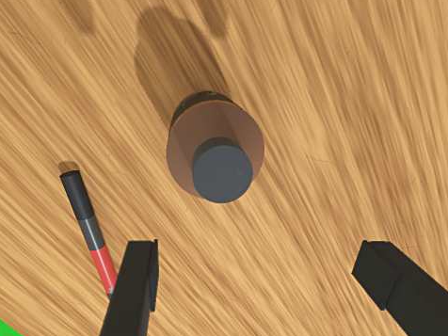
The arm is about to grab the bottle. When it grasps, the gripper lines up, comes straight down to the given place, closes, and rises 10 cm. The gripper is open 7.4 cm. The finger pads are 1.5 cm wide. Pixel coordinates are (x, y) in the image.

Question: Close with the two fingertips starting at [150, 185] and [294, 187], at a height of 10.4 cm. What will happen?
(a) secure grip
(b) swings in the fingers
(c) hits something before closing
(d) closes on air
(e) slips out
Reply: a
